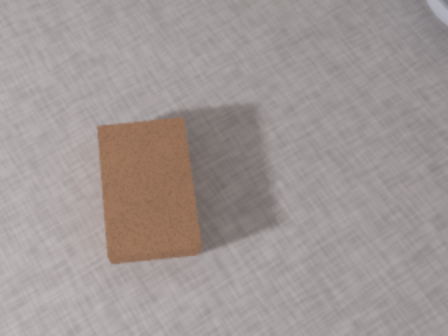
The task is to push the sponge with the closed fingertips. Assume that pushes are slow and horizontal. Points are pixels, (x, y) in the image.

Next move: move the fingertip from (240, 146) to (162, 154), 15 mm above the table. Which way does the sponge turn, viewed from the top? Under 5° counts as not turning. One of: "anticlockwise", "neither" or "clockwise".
anticlockwise
